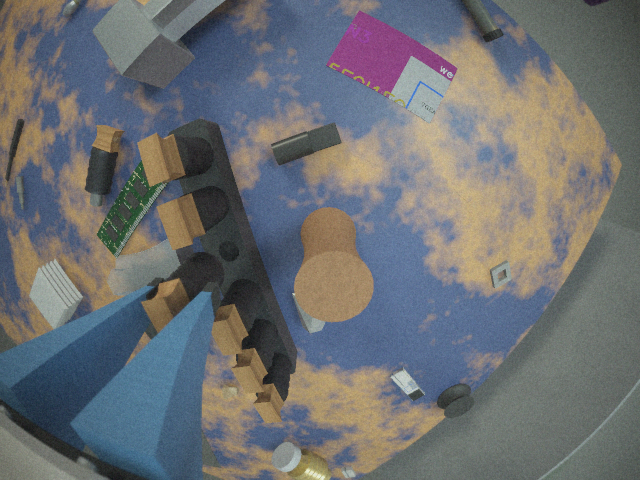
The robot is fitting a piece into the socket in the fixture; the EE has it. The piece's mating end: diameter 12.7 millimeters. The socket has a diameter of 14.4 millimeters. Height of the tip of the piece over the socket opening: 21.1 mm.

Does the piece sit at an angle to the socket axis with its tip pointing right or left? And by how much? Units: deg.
Left, 0.9 degrees
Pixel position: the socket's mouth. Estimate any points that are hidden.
[228, 251]
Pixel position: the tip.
[211, 263]
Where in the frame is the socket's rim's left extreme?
[218, 251]
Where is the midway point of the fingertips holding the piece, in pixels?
[187, 290]
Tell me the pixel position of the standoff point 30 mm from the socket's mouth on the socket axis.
[213, 268]
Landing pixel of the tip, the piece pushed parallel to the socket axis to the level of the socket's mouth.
[221, 251]
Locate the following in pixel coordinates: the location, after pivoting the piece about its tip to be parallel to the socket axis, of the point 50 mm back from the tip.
[176, 302]
